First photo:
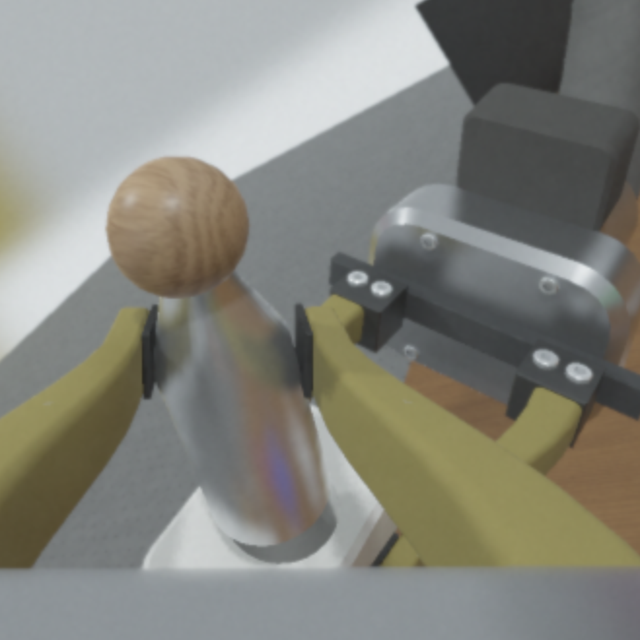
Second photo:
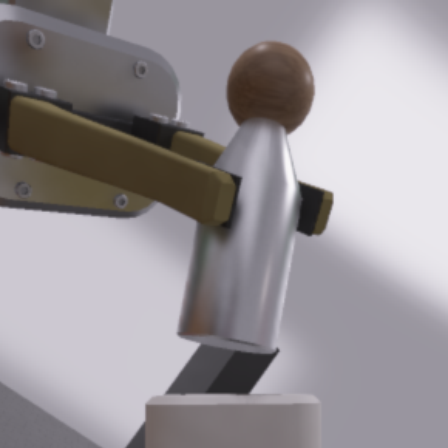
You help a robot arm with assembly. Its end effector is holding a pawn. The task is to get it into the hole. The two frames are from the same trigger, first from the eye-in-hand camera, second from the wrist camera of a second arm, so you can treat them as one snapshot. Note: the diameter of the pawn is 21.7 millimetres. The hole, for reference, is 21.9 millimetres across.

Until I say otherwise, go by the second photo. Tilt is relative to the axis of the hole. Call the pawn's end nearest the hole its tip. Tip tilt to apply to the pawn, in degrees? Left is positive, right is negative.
-10°
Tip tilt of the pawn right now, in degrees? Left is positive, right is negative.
+10°
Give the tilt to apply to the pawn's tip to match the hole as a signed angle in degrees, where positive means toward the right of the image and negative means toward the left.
+10°
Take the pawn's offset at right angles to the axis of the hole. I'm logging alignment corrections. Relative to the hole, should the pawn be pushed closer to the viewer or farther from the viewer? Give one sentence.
It should be pushed closer to the viewer.
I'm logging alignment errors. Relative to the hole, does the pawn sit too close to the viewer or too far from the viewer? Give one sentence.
It sits too far from the viewer.
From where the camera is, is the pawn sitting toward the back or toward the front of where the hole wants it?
back
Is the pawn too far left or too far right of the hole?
left
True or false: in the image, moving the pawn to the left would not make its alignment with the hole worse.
False
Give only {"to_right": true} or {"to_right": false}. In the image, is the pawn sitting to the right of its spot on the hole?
{"to_right": false}
